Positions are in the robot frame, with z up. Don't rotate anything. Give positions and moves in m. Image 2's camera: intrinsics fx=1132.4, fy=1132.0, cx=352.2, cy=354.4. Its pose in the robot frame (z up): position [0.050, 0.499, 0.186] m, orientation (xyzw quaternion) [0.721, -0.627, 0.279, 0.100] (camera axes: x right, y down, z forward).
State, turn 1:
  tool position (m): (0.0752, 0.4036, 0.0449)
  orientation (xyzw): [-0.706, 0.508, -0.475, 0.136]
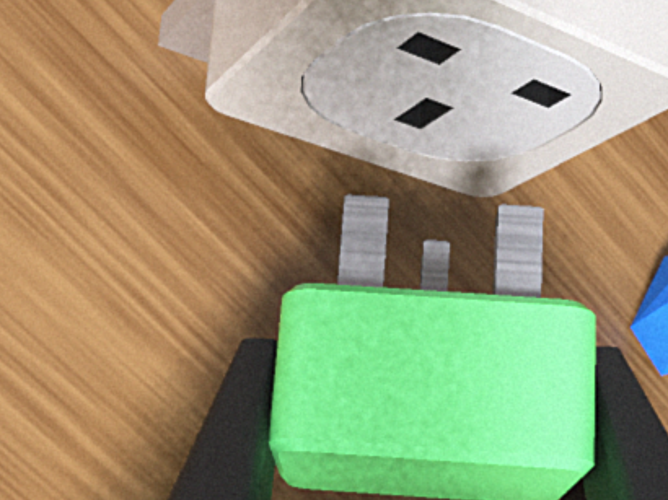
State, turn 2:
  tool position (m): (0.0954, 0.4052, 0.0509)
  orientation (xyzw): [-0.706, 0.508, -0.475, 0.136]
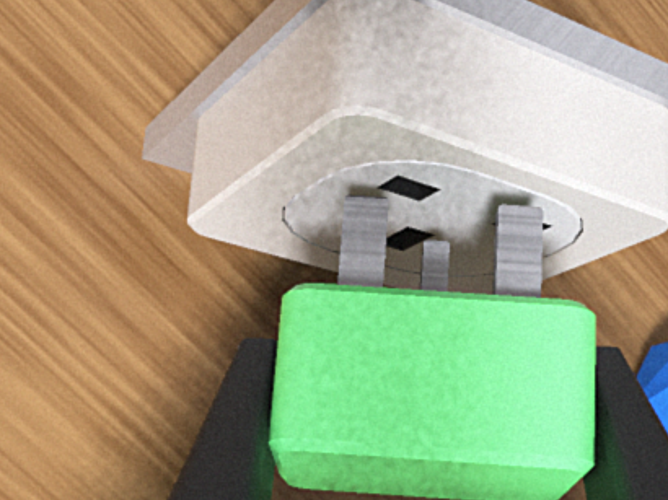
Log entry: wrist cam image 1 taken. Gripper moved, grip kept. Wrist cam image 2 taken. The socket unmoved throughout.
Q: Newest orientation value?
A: [-0.706, 0.508, -0.475, 0.136]
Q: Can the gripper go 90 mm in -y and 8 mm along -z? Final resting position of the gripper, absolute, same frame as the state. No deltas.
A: (0.0954, 0.3152, 0.0429)
